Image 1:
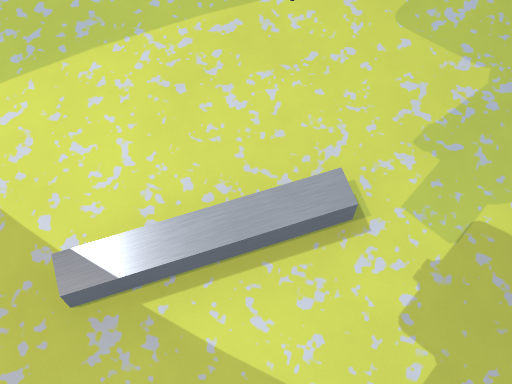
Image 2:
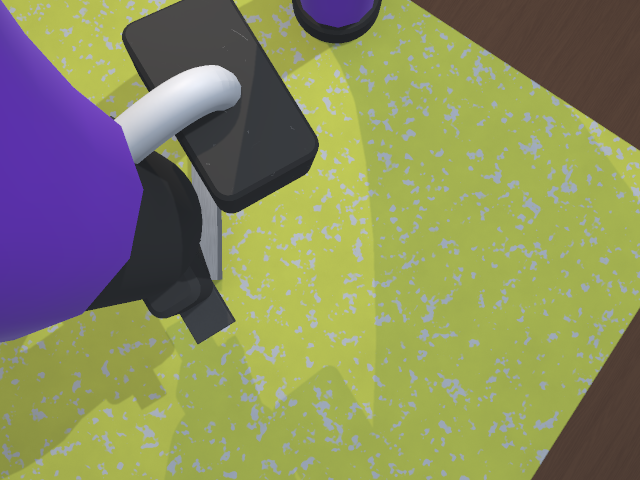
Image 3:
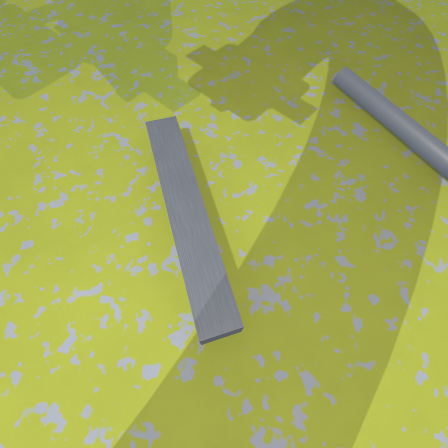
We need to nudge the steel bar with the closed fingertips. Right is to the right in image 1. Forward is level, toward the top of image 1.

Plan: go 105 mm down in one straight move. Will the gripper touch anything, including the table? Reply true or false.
false
